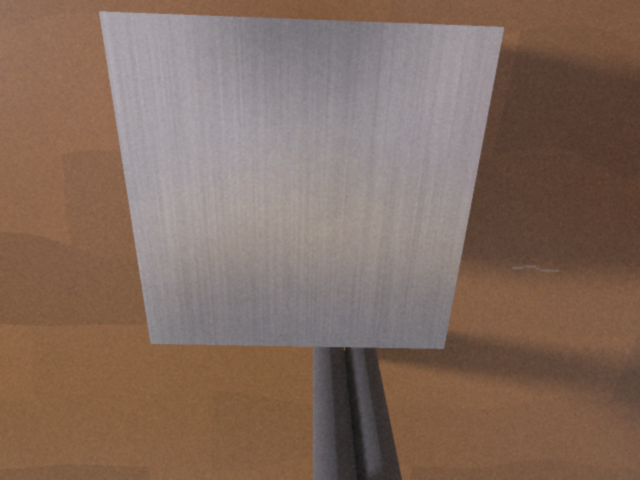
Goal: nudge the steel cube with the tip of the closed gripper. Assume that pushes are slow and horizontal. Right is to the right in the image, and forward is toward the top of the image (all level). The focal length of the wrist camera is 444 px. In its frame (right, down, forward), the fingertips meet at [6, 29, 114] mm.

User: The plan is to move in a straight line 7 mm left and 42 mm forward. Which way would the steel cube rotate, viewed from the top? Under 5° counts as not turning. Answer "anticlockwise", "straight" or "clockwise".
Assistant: straight
